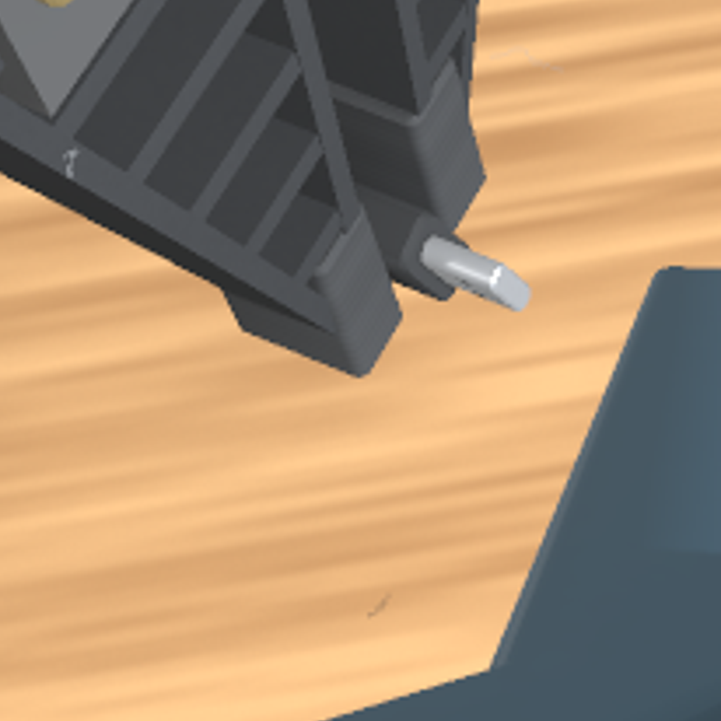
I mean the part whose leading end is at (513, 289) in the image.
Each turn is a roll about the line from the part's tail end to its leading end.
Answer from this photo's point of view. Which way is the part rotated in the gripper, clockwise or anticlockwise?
Anticlockwise
